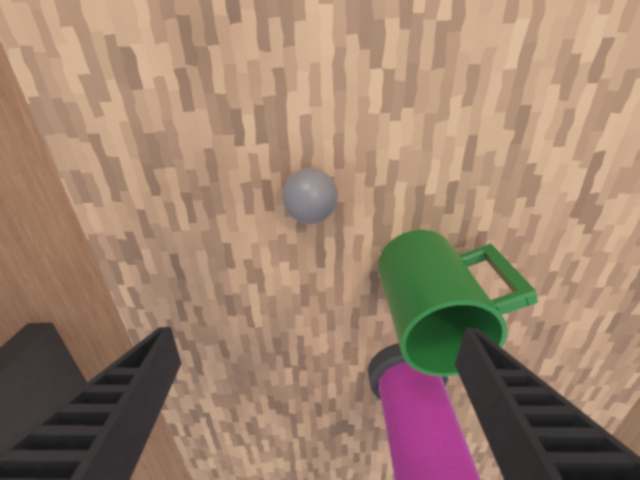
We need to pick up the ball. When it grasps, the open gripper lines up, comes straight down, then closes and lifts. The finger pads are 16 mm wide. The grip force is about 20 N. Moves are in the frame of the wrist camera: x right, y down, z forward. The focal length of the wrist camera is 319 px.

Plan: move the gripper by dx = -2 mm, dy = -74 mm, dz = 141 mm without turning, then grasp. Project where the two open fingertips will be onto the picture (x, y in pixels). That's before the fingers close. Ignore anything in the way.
(256, 188) and (376, 188)

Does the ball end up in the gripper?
Yes.

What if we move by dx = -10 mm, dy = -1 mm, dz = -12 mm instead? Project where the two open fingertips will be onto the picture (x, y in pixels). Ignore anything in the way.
(124, 356) and (444, 357)

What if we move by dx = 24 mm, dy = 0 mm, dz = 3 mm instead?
(253, 343) and (529, 344)
